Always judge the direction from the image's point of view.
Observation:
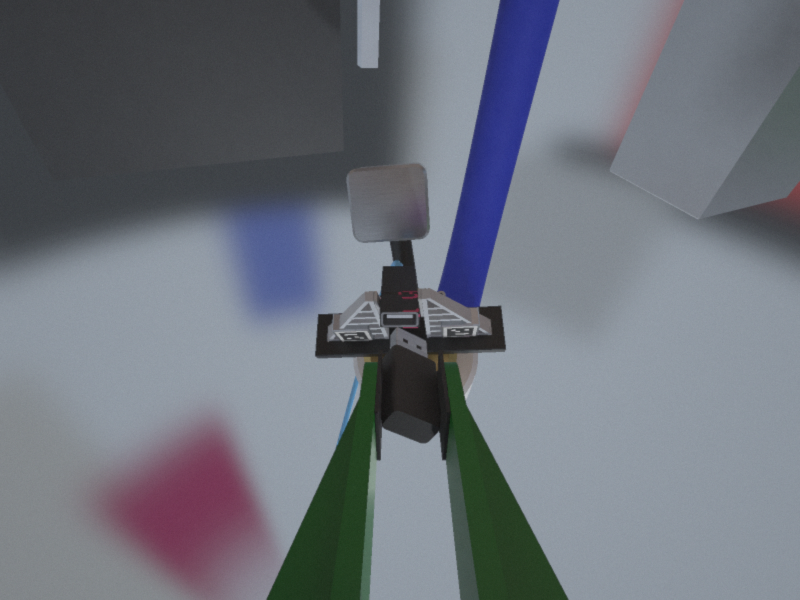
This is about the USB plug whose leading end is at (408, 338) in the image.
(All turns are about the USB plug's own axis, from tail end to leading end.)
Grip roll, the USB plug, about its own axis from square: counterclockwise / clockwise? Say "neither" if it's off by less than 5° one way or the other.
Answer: clockwise
